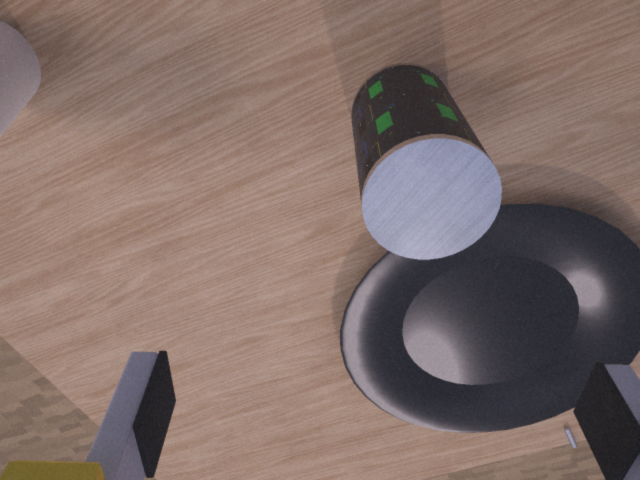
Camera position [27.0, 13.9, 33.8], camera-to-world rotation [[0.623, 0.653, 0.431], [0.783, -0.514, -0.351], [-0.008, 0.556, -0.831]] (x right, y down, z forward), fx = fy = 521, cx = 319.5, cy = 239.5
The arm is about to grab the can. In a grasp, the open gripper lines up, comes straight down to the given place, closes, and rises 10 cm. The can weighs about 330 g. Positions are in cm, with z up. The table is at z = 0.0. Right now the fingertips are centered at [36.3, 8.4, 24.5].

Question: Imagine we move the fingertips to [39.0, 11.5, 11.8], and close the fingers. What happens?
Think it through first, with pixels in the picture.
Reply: Open fingertips: [326, 168] and [557, 175]
Their height above the table: 11.8 cm
Way in: clear.
The fingers overlap it by 0.4 cm from their tips.
Width at the pads: 6.4 cm
Once gripped, the pads press on it about 10° from head-on.
Weight: about 330 g
Center of mass: [413, 150], 1.5 cm horizontally from the middle of where it's gripped
The pads can hold that.
Answer: It's held firmly, and lifts cleanly.
